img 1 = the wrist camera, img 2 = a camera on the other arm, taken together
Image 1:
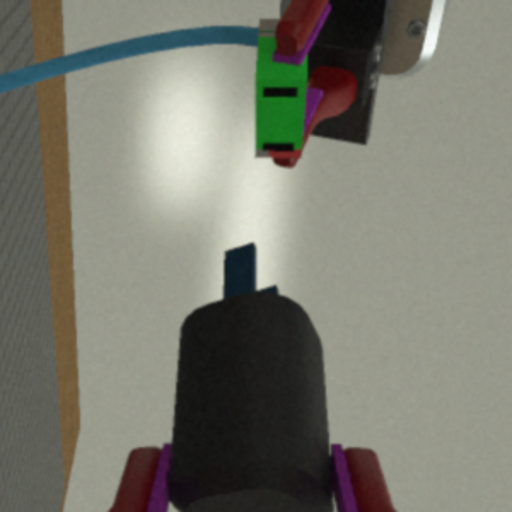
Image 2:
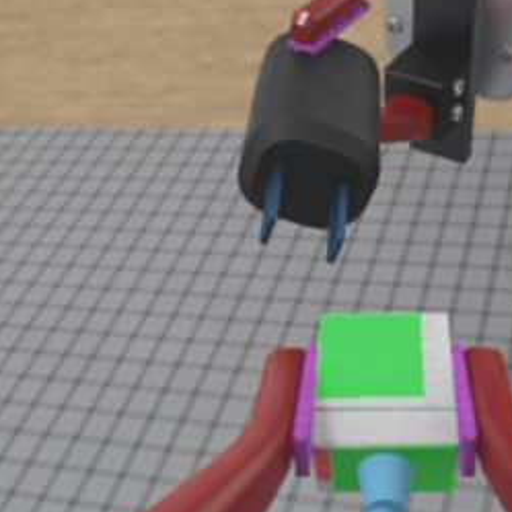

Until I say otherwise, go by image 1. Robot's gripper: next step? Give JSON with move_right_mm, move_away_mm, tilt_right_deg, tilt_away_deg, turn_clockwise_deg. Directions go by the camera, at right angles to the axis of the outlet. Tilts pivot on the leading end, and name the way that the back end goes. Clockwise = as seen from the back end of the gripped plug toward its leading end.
{"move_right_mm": 4.1, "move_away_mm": -14.7, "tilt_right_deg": -2, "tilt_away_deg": 0, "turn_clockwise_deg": 22}
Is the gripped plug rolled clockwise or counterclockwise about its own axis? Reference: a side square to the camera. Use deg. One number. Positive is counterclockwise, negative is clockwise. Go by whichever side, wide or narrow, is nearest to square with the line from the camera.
22
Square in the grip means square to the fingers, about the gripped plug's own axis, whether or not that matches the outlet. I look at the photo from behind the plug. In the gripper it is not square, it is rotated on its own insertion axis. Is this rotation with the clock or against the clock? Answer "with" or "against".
against
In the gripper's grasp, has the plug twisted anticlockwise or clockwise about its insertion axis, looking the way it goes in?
Anticlockwise
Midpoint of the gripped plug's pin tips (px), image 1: [252, 269]
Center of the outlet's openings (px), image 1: [279, 120]
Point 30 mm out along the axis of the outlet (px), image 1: [275, 216]
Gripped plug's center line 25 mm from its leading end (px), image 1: [252, 365]
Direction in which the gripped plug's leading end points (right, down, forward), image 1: [0.03, -0.83, 0.56]
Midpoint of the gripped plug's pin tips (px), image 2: [301, 242]
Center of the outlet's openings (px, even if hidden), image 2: [384, 339]
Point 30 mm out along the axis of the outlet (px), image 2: [383, 218]
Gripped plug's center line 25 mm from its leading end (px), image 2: [310, 160]
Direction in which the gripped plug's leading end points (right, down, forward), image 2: [-0.01, 0.71, -0.70]
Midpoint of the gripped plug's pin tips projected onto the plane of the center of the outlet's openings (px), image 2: [288, 360]
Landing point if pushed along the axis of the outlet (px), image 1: [257, 178]
